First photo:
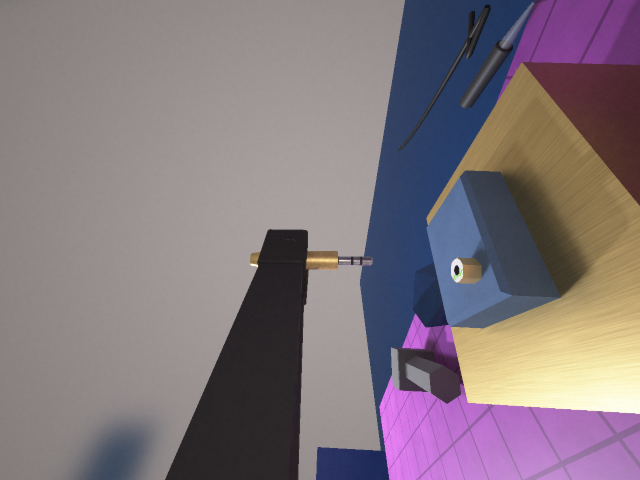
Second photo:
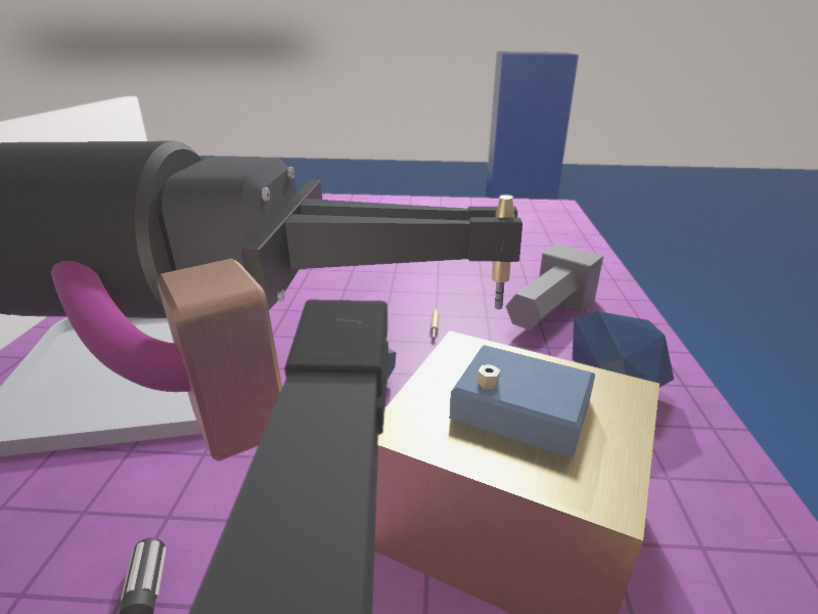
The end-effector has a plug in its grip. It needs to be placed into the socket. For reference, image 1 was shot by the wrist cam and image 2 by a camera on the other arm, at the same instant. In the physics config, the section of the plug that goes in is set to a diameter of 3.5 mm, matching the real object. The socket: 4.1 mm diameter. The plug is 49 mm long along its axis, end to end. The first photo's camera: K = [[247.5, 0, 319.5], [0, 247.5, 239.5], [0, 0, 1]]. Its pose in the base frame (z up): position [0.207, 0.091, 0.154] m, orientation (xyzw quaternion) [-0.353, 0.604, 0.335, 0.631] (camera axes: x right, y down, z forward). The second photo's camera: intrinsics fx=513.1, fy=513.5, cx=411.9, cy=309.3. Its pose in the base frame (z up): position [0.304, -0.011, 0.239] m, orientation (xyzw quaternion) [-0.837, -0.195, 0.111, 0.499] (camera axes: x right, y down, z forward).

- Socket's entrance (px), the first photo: [456, 270]
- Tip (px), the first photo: [372, 261]
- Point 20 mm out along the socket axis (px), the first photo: [406, 268]
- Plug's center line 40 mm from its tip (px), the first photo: [272, 259]
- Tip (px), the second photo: [498, 308]
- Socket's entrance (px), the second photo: [489, 370]
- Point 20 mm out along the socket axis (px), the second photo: [492, 333]
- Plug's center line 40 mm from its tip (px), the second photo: [504, 218]
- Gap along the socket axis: 34 mm
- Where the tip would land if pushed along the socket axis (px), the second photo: [491, 373]
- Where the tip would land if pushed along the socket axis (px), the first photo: [457, 264]
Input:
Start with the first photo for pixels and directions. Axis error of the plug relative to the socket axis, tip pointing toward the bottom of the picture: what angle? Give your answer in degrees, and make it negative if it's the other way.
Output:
-1
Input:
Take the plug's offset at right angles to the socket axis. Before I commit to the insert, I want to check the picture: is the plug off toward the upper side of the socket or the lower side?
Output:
It's off toward the upper side in the picture.
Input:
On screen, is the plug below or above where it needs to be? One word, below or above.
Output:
above
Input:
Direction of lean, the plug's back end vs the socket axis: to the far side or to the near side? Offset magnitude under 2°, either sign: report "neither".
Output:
neither
